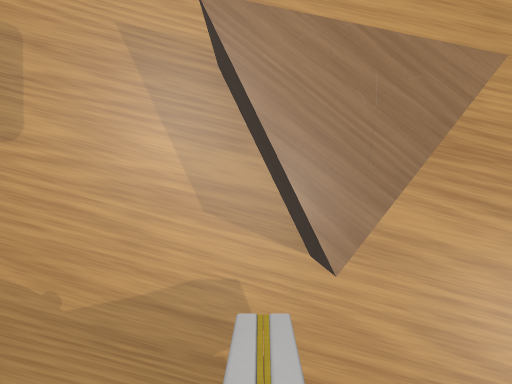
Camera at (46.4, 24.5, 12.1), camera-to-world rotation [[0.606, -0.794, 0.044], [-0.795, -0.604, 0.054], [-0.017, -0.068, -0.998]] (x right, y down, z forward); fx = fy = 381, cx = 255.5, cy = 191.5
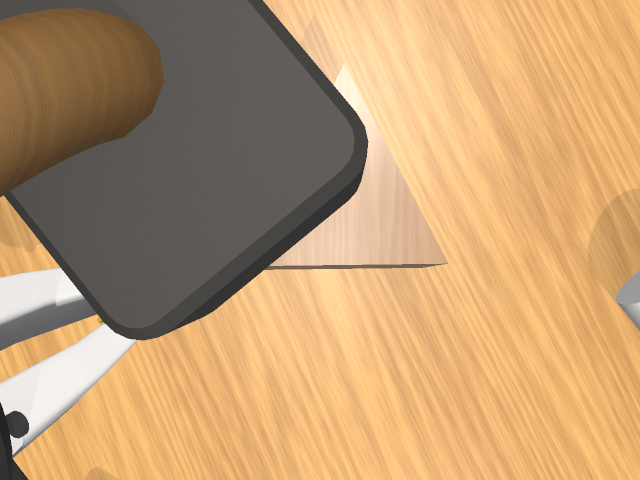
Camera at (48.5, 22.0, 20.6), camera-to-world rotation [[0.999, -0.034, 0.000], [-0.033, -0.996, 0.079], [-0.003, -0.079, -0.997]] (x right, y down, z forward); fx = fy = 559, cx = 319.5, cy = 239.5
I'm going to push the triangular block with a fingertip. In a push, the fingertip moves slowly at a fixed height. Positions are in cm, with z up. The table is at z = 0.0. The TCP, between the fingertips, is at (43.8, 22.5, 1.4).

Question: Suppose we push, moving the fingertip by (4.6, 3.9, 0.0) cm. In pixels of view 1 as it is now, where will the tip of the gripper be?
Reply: (252, 121)

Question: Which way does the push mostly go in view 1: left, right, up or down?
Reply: up

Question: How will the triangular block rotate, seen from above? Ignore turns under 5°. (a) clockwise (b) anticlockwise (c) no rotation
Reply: a

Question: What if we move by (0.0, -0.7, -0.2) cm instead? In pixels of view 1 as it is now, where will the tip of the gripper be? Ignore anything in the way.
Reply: (283, 351)
